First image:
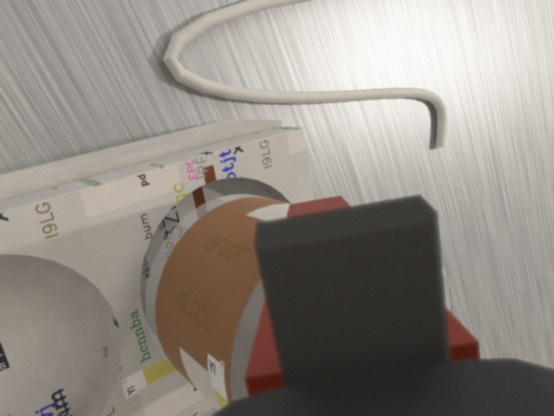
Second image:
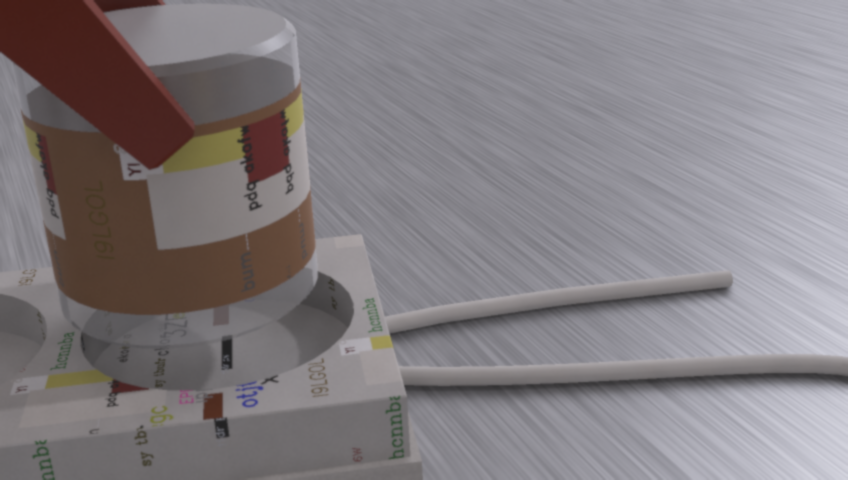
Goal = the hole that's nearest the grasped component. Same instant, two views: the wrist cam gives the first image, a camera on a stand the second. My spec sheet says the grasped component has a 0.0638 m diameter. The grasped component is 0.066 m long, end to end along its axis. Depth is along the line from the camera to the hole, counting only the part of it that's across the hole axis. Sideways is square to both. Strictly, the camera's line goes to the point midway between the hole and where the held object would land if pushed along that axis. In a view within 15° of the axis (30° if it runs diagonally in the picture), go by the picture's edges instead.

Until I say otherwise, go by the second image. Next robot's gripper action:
Move the grasped component 6 mm to the right. Then slide it straight in.

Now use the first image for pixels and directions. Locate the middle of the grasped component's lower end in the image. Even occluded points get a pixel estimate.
(232, 285)

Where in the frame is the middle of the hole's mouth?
(233, 272)

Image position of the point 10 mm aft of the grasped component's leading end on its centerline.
(248, 294)

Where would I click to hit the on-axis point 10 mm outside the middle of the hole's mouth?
(247, 279)

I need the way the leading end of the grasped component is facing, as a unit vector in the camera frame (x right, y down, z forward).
[-0.58, -0.15, 0.80]

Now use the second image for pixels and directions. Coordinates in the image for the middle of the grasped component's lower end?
(192, 289)

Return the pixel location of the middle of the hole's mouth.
(219, 318)

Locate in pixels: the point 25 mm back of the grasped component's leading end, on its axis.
(179, 198)

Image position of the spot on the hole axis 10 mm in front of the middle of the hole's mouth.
(214, 283)

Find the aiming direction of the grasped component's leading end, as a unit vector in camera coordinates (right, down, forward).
[0.04, 0.91, 0.41]

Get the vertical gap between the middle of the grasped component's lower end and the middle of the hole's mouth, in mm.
9

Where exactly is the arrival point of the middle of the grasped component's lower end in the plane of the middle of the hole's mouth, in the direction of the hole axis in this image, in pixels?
(197, 321)

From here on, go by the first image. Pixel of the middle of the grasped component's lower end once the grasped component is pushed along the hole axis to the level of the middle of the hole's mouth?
(219, 278)
